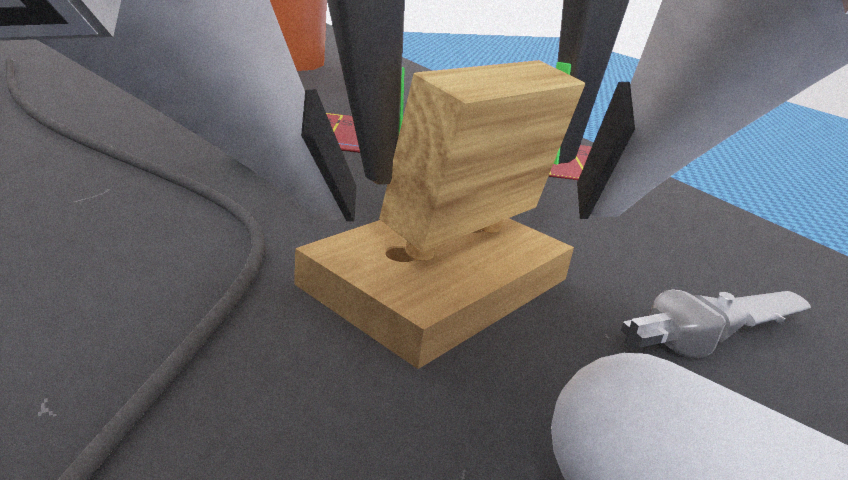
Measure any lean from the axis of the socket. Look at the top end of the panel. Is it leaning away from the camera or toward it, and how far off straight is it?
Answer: Toward the camera, 6 degrees
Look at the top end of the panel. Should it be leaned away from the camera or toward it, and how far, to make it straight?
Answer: Away from the camera, 6 degrees
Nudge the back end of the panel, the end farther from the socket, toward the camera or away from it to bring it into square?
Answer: Away from it
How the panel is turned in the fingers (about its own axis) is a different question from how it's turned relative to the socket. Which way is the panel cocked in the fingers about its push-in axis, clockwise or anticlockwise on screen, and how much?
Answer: anticlockwise, 18°
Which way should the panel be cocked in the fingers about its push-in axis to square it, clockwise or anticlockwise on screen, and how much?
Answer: clockwise, 18°
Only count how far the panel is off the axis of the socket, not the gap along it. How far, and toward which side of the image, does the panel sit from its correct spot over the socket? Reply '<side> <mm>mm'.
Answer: right 5mm
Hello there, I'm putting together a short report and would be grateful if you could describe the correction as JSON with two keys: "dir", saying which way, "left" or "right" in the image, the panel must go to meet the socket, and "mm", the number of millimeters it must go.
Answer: {"dir": "left", "mm": 5}
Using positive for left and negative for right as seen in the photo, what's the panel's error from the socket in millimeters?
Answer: -5 mm
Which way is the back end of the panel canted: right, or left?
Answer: It's canted right.
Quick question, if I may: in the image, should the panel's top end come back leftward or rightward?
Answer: It should come back 7° leftward.
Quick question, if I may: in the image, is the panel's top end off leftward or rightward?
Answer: It is off 7° rightward.
